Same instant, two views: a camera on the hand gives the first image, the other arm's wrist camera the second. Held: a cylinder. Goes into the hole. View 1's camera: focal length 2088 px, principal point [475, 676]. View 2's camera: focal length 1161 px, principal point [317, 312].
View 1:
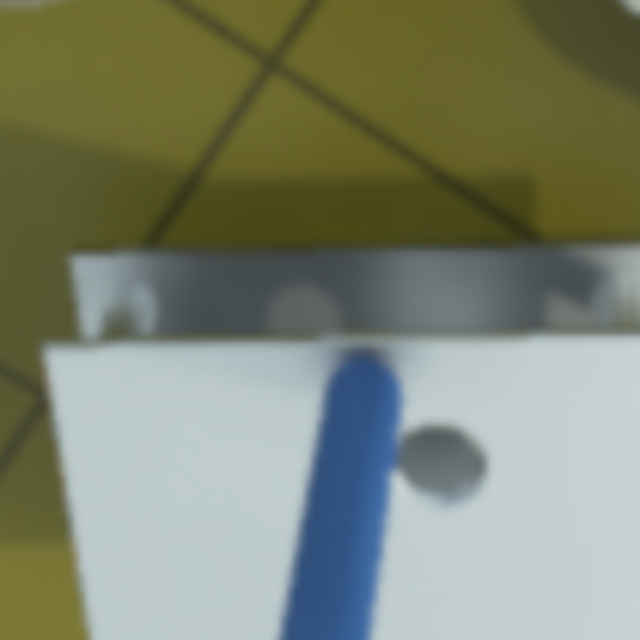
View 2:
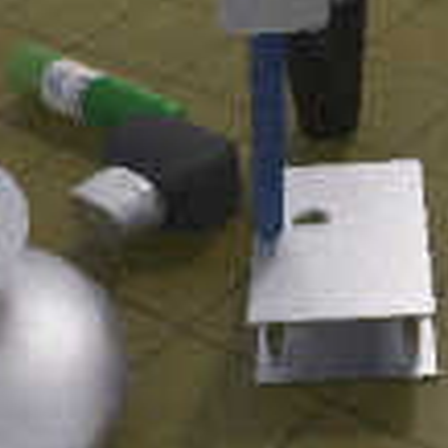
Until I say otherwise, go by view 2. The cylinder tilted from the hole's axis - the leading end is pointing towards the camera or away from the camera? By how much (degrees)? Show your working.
If it were straight, the cylinder would be seen about 53° from end-on
It's seen about 49° from end-on
Its rear end leans 53 - 49 = 4° towards the camera, so its leading end points away from the camera
Answer: away, 4°
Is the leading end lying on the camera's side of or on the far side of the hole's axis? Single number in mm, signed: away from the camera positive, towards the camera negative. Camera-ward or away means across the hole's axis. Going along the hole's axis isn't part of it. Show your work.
View 2: leading end at [268, 237], hole at [311, 220]
View 1: leading end at [367, 375], hole at [437, 466]
Let g be the gap along the axis, d the offset away from view 2's camera, and s the offset to the right in view 2
s ≈ -10.8 mm
In view 2 it looks -3.1 mm out along the axis: 0.81 g + 0.59 d + 0.01 s = -3.1
In view 1 it looks -6.8 mm across the axis (right is positive): 0.99 d + 0.15 s = -6.8
Solving: g = 0.1 mm, d = -5.2 mm
Answer: -5.2
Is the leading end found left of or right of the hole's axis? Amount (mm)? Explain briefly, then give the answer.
Leading end at [268, 237], hole at [311, 220]
Gap along the axis ≈ 0.2 mm
Pushed straight in, it lands at [268, 237]
Its miss has a component of 45.1 px left
Scale that way ≈ 4.16 px/mm
Offset = 45.1 / 4.16 = 10.8 mm
Answer: left, 10.8 mm
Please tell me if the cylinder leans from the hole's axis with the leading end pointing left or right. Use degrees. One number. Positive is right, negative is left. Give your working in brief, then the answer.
Leading end at [268, 237]
50 mm back along its center line: [267, 56]
If it were straight, that would be at [243, 49]
The difference has a component of 22.7 px right
At about 4.78 px/mm, that's 22.7 / 4.78 = 4.7 mm
Its rear end leans asin(4.7 / 50) = 5° that way, so its leading end points left
Answer: -5
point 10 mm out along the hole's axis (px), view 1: [435, 523]
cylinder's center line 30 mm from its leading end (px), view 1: [333, 584]
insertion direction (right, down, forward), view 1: [0.00, -0.61, 0.79]
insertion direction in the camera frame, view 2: [0.08, 0.75, 0.65]
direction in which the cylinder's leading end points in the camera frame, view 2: [-0.03, 0.71, 0.70]
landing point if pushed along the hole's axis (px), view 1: [367, 374]
